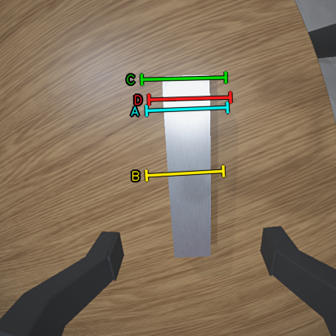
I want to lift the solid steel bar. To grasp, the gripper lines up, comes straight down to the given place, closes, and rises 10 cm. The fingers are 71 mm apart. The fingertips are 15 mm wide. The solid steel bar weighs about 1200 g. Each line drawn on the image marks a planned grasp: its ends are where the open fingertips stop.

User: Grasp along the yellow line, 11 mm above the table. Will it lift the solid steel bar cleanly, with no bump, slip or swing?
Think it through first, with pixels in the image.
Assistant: Open fingertips: [146, 175] and [223, 171]
Way in: clear.
The fingers overlap it by 13 mm from their tips.
Width at the pads: 36 mm
Once gripped, the pads press on it head-on.
Weight: about 1200 g
Center of mass: [189, 173], 1 mm horizontally from the middle of where it's gripped
The pads can hold that.
Answer: Yes.
